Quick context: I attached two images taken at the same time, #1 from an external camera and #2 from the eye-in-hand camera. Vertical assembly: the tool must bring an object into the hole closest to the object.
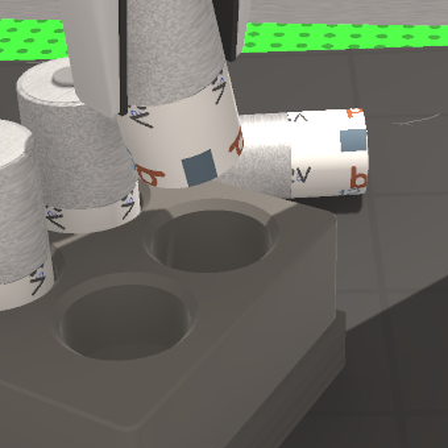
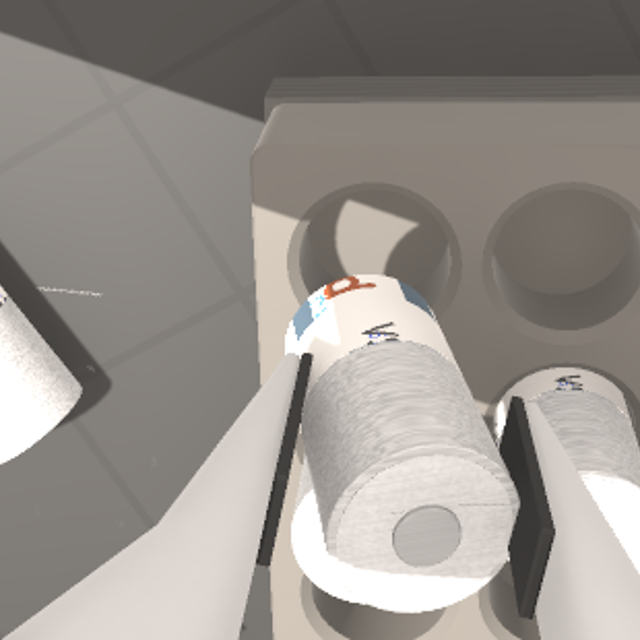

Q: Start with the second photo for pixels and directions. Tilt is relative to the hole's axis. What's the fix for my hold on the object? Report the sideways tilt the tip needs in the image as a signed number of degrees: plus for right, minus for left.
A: 13.0°
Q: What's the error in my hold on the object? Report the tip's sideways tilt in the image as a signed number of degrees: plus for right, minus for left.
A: -13.0°
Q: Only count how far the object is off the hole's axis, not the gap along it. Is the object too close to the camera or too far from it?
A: Too far
